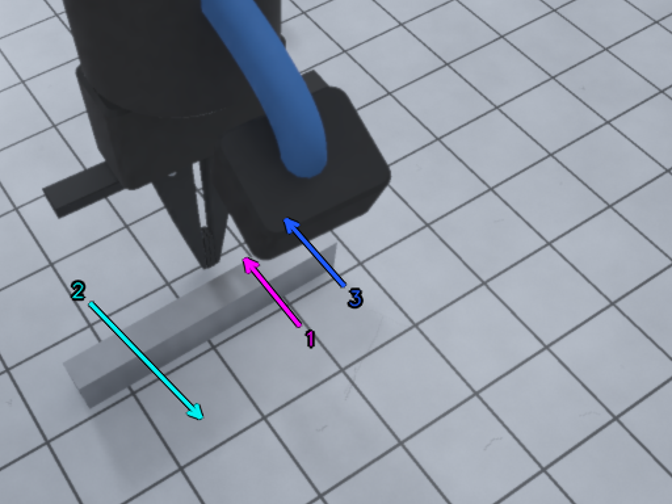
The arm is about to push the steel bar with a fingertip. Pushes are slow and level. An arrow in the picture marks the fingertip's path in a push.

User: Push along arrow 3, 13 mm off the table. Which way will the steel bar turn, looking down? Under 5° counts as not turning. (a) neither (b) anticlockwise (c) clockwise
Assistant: b
